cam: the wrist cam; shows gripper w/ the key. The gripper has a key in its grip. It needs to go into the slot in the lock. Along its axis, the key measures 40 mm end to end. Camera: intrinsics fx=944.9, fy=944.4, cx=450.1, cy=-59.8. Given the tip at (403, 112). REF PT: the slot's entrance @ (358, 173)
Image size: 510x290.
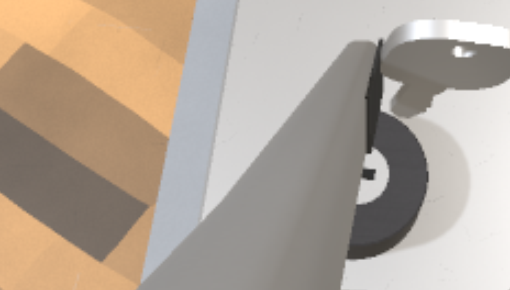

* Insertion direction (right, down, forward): [-0.13, 0.51, 0.85]
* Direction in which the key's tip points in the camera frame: [-0.29, 0.45, 0.85]
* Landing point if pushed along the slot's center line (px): (390, 165)
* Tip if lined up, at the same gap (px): (367, 121)
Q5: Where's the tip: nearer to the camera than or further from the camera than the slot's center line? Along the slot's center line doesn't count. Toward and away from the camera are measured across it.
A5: Further
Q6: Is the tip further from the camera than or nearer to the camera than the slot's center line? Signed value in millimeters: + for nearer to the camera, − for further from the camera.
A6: -3.1
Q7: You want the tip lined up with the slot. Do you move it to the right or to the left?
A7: Left
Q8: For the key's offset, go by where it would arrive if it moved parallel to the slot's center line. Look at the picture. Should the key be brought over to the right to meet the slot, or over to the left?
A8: left
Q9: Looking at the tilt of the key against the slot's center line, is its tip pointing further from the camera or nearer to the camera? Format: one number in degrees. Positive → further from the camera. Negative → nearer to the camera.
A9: 1.6
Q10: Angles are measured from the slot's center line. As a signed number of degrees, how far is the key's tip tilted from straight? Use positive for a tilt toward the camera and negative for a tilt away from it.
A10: -1.6°
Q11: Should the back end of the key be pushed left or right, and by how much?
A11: Left, 9.6°
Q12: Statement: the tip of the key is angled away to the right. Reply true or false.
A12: false
